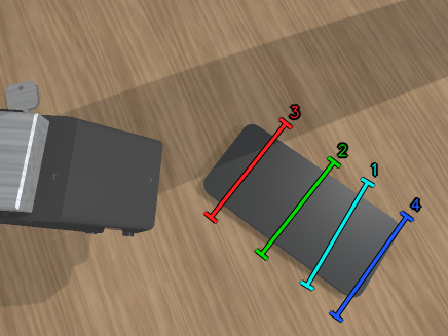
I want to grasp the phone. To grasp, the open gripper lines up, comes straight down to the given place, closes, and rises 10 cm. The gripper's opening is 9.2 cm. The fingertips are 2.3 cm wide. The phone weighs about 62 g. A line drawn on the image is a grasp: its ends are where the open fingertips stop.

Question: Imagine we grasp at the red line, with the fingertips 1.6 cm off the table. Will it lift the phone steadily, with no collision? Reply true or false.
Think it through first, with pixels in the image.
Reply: Open fingertips: [210, 217] and [285, 123]
Way in: clear.
Between the pads: nothing. They close 0.8 cm short of it.
Answer: false
